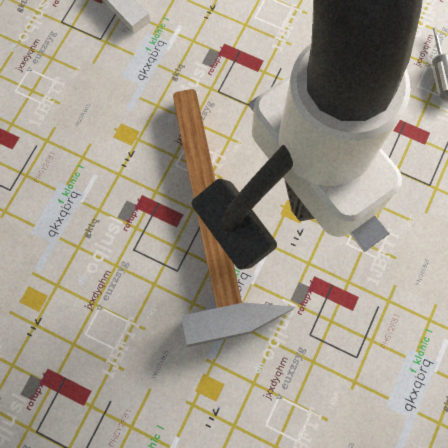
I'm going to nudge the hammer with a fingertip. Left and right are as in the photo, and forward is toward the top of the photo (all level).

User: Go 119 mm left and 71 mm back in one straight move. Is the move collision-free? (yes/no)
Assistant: yes
